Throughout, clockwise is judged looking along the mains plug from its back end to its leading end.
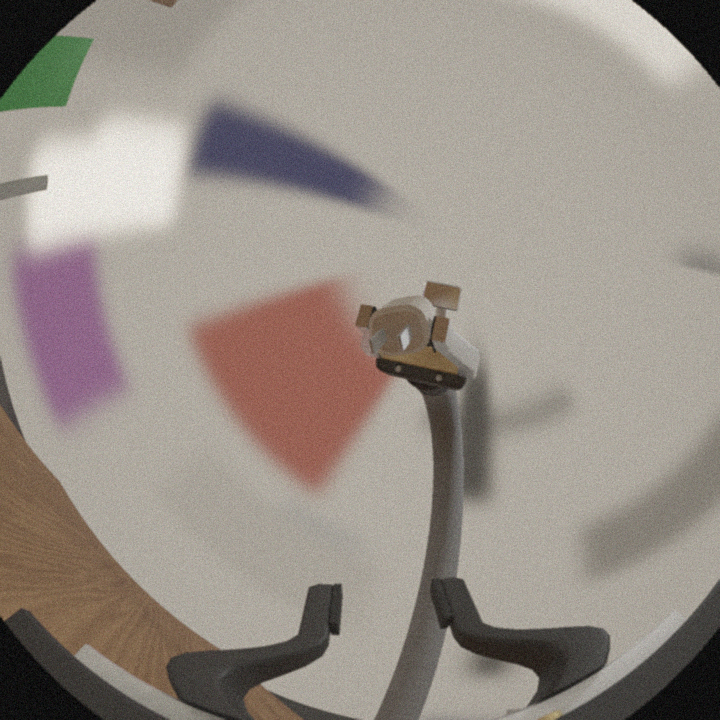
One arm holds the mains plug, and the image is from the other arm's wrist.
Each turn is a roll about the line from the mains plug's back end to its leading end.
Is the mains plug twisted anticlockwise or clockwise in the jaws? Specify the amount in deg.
18° clockwise
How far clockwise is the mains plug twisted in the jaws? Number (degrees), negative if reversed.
18
